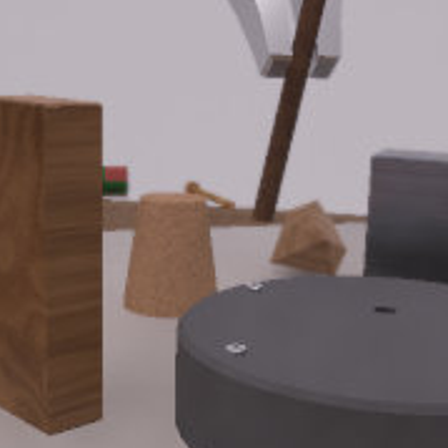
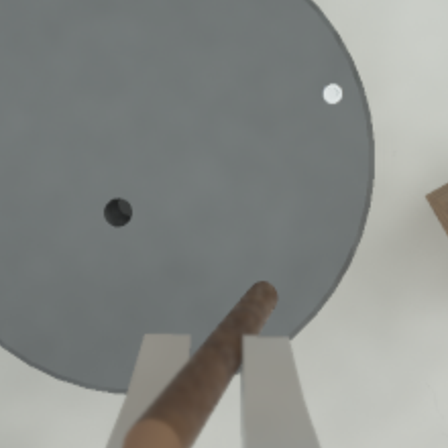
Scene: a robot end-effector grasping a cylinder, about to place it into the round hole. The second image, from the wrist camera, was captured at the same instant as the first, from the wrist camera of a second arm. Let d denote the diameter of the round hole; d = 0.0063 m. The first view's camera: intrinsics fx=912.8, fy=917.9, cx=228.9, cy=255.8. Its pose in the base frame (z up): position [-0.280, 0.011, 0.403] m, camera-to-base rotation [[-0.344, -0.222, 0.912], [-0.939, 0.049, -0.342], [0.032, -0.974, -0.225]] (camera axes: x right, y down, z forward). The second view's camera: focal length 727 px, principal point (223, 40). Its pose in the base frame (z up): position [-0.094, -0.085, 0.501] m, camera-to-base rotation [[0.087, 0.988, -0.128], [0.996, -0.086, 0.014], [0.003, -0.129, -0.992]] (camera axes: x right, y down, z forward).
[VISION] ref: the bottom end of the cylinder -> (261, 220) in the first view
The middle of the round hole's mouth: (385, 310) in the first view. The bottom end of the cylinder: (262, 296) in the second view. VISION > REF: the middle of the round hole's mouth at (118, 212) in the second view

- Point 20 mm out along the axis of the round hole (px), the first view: (390, 235)
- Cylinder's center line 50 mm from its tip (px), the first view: (307, 27)
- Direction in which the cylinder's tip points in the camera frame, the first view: [-0.22, 0.96, 0.19]
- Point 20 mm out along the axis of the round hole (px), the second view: (103, 223)
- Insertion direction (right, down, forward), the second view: [0.00, 0.13, 0.99]
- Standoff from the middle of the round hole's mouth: 22.0 mm
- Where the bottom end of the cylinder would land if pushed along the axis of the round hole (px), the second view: (257, 274)
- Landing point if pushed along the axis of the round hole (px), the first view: (258, 301)
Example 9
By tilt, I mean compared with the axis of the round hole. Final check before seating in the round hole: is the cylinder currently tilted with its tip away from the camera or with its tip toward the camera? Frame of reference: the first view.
It is tilted with its tip 3° toward the camera.
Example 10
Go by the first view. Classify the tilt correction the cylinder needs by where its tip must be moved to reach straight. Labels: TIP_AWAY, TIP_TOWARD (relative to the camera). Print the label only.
TIP_AWAY
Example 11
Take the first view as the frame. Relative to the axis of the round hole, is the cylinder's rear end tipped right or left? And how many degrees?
Right, 11 deg
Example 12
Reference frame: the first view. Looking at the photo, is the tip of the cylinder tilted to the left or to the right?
To the left.
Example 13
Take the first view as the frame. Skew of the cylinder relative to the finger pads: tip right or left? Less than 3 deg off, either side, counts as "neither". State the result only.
Left
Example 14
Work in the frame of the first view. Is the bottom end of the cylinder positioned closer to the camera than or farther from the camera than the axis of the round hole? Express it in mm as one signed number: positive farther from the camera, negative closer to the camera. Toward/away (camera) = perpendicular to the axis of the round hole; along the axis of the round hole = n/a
1.1
